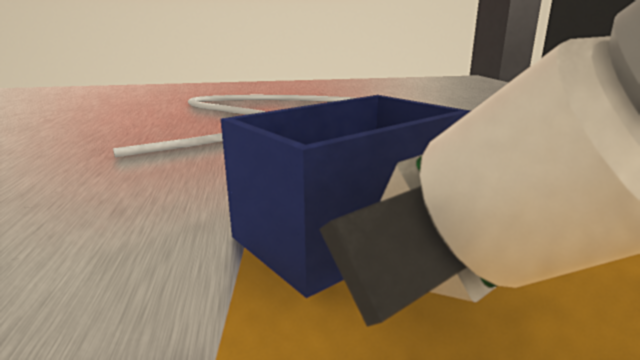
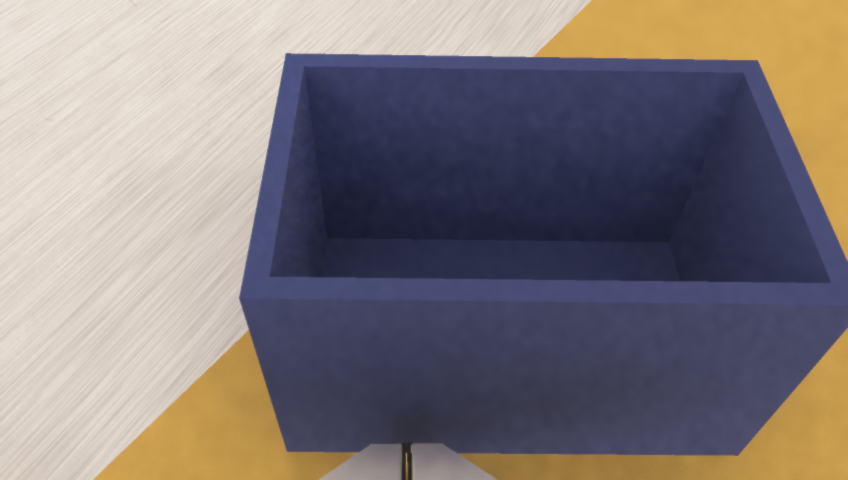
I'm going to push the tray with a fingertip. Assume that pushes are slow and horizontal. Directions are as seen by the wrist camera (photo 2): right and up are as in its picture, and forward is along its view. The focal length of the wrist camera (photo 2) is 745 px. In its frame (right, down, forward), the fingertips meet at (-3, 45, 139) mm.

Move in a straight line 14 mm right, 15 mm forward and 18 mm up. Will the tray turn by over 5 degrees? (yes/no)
no

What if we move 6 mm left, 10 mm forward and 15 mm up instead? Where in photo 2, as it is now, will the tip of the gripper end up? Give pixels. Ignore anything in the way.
(377, 387)

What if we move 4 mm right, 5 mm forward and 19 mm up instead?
(428, 371)

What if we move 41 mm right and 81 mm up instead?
(624, 44)

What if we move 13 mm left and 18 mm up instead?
(334, 385)
